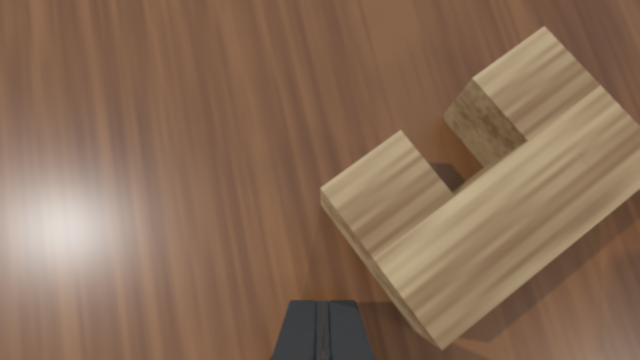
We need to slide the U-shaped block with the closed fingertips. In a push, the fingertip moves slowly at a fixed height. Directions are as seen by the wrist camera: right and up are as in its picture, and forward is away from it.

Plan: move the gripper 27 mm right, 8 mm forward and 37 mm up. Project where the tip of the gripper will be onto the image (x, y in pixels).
[409, 196]

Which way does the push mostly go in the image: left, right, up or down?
up

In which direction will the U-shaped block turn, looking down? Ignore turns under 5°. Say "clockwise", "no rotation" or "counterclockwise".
clockwise
